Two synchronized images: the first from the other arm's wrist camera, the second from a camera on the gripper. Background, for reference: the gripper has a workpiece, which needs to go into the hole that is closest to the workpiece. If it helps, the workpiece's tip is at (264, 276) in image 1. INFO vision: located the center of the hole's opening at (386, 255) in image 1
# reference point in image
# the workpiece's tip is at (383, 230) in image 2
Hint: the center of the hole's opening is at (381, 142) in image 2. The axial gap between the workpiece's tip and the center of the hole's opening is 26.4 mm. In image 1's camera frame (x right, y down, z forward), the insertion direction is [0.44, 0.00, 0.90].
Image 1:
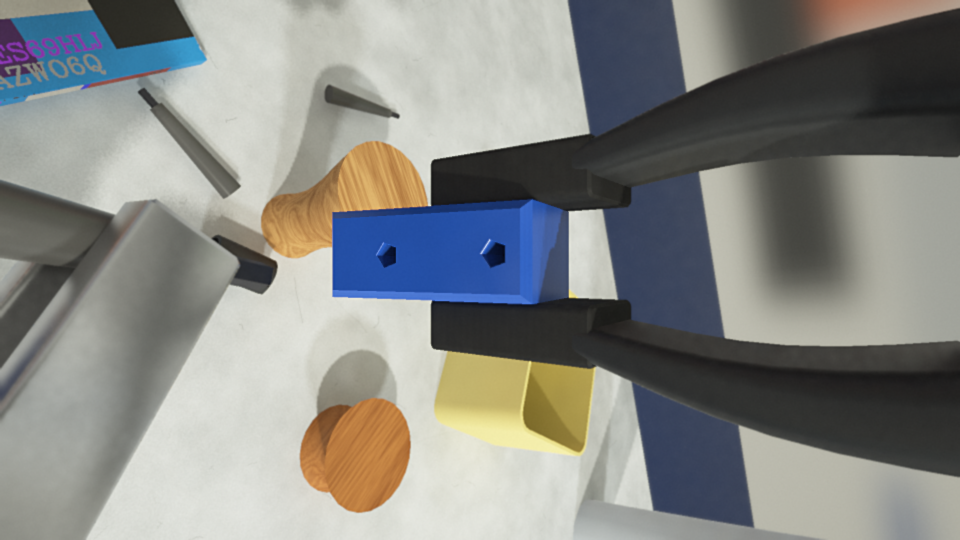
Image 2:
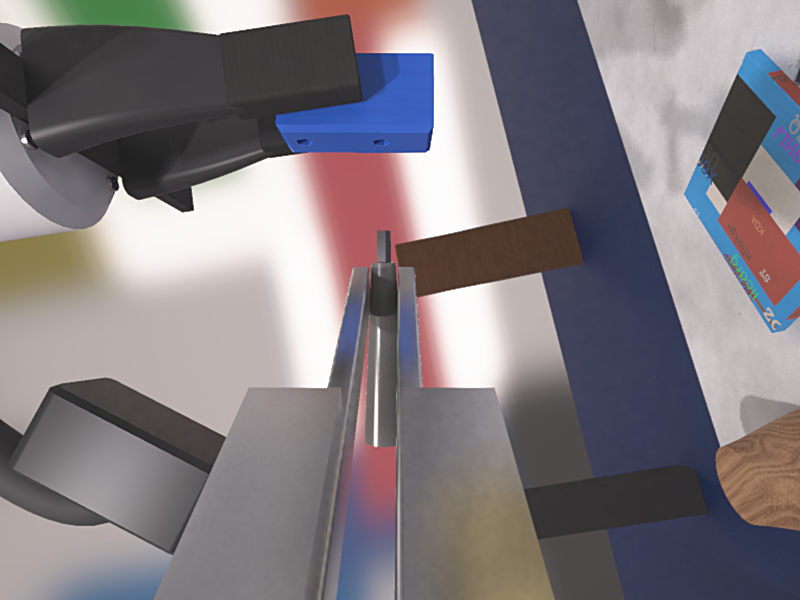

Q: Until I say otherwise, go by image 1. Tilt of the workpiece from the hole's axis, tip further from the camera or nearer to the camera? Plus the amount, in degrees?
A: 1° nearer

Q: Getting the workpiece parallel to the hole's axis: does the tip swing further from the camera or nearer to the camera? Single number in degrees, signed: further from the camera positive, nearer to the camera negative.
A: 1

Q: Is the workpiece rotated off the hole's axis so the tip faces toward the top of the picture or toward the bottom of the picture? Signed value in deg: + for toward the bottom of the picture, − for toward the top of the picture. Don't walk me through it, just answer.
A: 11

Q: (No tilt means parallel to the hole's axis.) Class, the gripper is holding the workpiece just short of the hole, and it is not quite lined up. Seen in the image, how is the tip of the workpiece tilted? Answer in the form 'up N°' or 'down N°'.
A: down 11°

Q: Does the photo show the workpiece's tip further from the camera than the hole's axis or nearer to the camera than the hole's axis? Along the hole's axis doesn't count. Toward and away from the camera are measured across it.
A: Further

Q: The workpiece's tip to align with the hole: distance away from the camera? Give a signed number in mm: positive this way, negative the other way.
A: -0.9
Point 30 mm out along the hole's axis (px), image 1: (246, 250)
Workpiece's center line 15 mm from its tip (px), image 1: (154, 252)
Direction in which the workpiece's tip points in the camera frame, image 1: [0.44, 0.19, 0.88]
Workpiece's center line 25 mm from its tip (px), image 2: (384, 319)
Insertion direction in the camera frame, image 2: [0.00, -1.00, 0.08]
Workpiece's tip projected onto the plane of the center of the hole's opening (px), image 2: (383, 137)
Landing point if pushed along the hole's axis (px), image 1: (382, 274)
